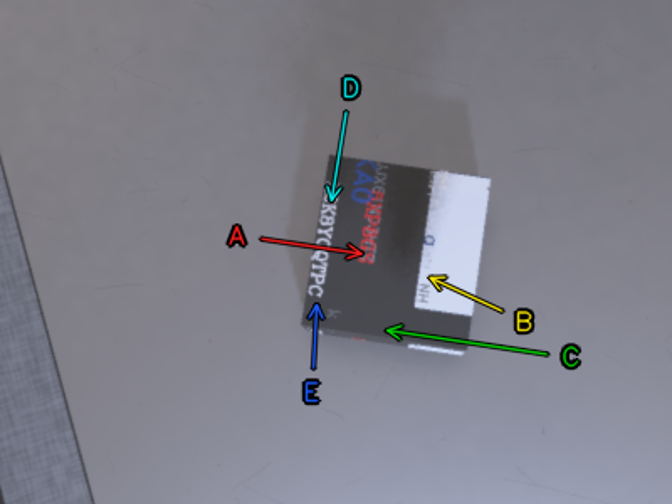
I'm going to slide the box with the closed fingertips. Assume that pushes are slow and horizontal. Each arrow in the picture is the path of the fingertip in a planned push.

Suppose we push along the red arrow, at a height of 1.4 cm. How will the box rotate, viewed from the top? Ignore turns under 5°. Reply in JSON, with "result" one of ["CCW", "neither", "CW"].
{"result": "neither"}
